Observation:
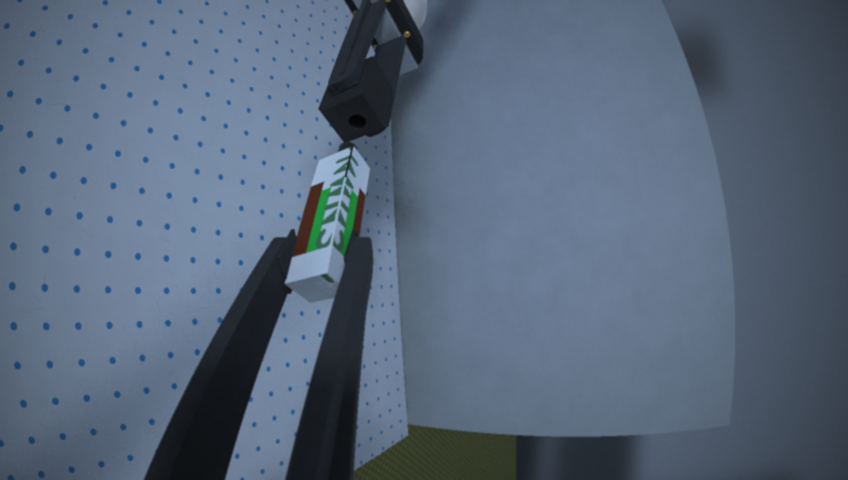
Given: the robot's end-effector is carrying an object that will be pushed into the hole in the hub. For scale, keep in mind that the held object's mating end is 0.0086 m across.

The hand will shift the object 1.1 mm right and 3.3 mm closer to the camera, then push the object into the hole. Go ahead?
No. That move goes the wrong way. Swing the object's rear end 3° farther from the camera, pivoting on its leading end. Shift the object 1.1 mm right and 3.3 mm farther from the camera. Then guide it straight in.
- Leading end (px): (348, 148)
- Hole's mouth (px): (357, 121)
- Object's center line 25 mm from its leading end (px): (339, 186)
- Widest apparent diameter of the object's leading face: 18 px
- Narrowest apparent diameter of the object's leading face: 14 px
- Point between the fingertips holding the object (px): (326, 247)
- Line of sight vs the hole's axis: 37°
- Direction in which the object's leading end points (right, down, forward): [0.01, -0.79, 0.62]

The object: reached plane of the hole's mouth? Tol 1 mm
No
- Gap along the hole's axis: 25.4 mm
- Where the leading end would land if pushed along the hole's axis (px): (356, 116)
